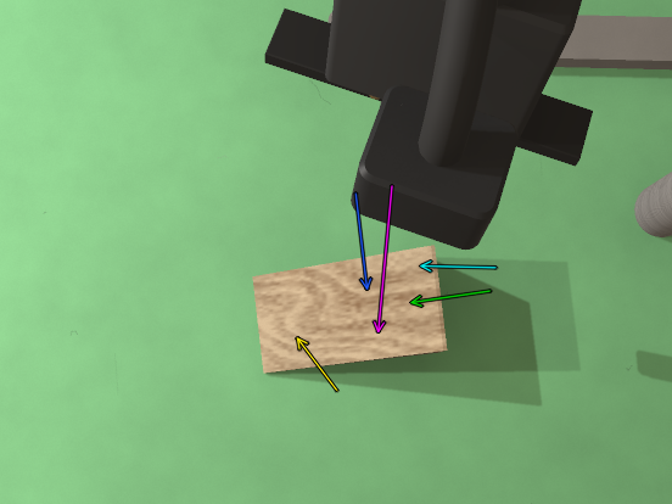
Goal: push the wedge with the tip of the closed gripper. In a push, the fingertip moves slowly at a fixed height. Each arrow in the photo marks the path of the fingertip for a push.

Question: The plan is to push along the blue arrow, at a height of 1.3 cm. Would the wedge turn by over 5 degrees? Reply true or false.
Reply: false
